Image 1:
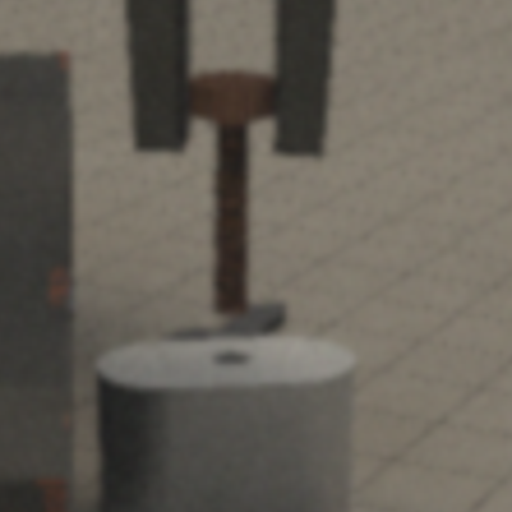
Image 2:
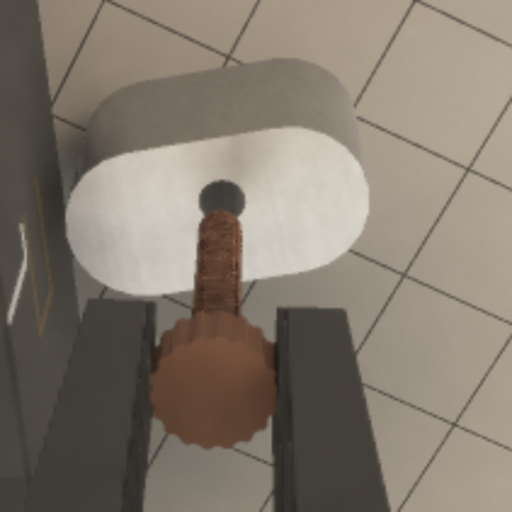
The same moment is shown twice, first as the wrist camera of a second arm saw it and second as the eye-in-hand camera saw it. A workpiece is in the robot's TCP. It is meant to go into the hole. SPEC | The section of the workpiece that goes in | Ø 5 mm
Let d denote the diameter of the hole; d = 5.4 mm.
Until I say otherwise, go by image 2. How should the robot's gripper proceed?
It's lined up and straight, so guide it straight in.
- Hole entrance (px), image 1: (231, 358)
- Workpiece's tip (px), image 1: (230, 311)
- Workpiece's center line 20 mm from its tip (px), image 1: (231, 167)
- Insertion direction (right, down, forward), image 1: [-0.02, 0.97, 0.26]
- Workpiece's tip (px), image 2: (220, 229)
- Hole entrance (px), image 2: (222, 201)
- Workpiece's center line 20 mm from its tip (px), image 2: (216, 324)
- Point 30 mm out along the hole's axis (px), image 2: (216, 342)
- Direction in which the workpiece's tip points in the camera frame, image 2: [0.02, -0.34, 0.94]
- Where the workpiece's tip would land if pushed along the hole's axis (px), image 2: (221, 201)
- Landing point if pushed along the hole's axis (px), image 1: (230, 358)

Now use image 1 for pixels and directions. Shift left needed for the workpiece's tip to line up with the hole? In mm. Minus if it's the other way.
-0.1
